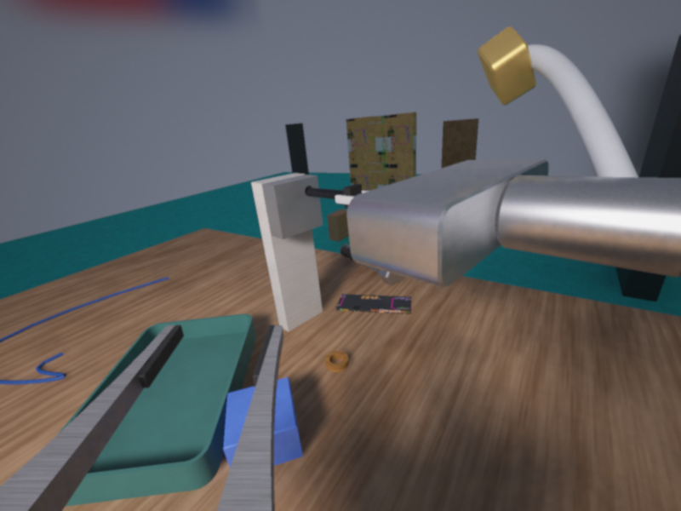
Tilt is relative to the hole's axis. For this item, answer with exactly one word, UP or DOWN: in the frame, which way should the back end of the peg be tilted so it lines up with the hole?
DOWN
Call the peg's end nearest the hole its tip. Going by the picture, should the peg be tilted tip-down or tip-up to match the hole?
tip-up
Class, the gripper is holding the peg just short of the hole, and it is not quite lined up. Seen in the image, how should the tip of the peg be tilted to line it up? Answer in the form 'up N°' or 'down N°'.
up 2°
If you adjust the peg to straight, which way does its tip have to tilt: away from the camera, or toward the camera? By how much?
Away from the camera, 7 degrees
